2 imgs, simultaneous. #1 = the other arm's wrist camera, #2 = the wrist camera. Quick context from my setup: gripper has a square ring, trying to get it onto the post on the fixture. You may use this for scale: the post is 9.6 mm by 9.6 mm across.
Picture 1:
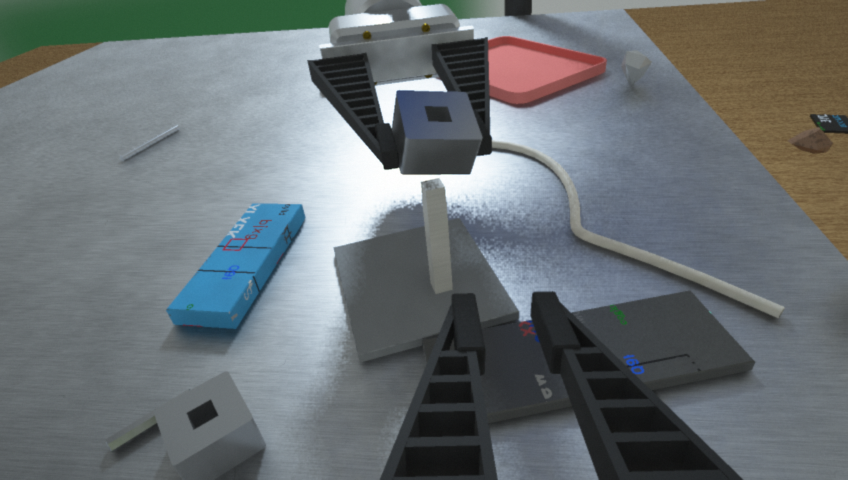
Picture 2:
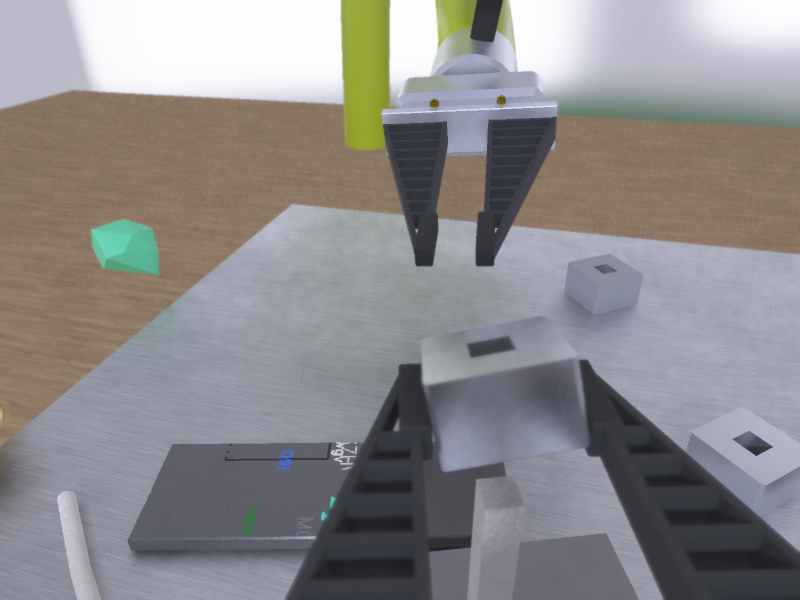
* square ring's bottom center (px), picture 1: [430, 150]
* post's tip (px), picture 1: [432, 183]
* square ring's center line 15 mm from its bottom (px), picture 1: [436, 123]
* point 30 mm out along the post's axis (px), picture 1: [427, 123]
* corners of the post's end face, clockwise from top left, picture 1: [420, 181], [439, 177], [445, 186], [425, 190]
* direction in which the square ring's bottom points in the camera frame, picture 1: [-0.15, 0.62, 0.77]
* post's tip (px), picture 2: [500, 492]
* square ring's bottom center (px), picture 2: [504, 426]
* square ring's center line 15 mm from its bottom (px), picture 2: [494, 367]
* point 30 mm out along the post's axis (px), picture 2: [510, 397]
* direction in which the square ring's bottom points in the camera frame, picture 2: [0.20, 0.95, 0.23]
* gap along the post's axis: 18.6 mm
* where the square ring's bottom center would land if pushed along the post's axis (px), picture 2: [499, 482]
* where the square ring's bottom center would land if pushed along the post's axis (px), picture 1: [433, 187]

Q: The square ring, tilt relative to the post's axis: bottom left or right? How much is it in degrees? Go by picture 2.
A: right, 15 deg

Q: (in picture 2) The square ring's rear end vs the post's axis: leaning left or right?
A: left

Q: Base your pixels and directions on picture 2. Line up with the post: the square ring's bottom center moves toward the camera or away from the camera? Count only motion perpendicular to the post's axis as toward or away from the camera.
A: toward

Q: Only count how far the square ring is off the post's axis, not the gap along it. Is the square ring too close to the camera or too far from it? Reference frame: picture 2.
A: Too far

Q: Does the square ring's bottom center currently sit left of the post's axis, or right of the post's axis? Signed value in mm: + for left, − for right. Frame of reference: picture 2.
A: 0.5

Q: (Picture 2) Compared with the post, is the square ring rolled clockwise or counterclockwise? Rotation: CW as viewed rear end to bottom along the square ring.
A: clockwise

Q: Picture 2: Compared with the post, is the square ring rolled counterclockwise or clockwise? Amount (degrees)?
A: clockwise, 6 deg

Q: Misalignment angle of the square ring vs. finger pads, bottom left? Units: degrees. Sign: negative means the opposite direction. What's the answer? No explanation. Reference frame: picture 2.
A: -10

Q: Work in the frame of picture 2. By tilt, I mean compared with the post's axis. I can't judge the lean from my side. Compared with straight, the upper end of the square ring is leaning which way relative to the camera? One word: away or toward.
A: away

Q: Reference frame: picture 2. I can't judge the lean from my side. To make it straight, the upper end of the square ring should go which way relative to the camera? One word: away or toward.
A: toward
